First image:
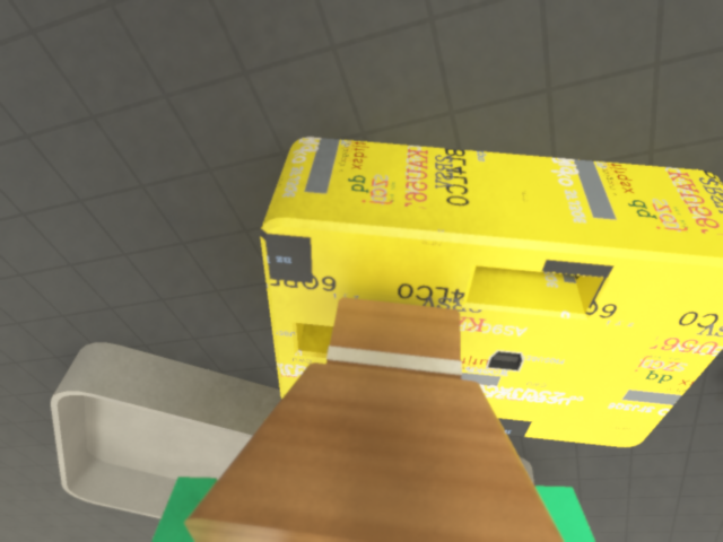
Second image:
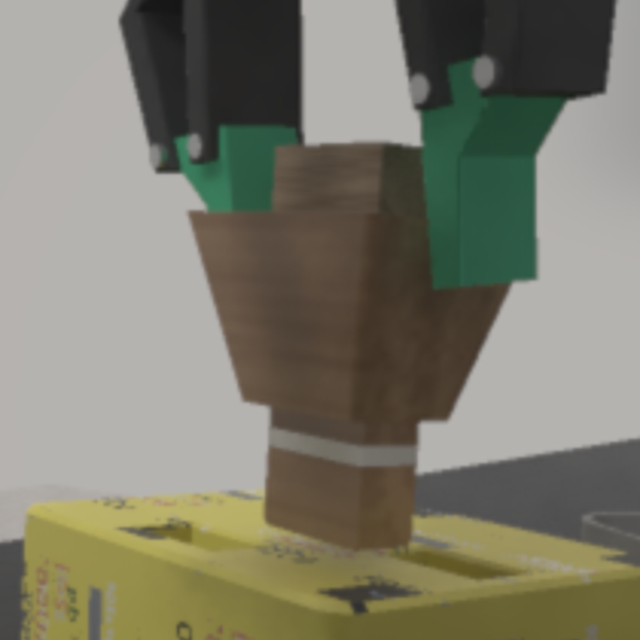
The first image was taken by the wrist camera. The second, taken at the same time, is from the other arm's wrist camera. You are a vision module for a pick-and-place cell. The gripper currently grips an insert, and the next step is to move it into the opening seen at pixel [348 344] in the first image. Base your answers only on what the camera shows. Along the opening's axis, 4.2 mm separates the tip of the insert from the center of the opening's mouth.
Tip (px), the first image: [397, 319]
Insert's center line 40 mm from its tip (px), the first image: [382, 482]
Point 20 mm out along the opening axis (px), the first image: [339, 409]
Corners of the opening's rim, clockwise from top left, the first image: [295, 324], [403, 335], [398, 363], [297, 353]
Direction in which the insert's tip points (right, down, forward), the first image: [0.12, -0.70, 0.70]
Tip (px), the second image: [335, 535]
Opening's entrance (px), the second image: [450, 561]
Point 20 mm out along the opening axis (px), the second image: [456, 453]
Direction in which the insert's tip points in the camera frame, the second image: [-0.07, 0.99, 0.08]
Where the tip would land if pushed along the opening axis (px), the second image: [334, 558]
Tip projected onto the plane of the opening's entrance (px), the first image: [398, 306]
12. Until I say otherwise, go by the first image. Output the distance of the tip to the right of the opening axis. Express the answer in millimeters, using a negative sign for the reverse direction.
11.7
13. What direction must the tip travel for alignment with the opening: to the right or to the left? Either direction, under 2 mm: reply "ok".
Left
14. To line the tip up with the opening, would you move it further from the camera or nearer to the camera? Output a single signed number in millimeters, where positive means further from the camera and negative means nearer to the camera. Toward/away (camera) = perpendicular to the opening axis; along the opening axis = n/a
17.8
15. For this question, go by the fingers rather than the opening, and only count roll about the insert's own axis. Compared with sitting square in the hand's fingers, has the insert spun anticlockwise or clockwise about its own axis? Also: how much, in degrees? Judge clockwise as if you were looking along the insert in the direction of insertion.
Anticlockwise, 0.3°
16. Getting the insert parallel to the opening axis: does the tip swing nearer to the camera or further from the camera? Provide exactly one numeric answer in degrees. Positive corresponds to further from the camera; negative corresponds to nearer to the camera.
0.7
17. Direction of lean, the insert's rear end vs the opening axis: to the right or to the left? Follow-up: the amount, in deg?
Left, 1.1°
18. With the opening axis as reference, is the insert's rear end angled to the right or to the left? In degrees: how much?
Left, 1.1°
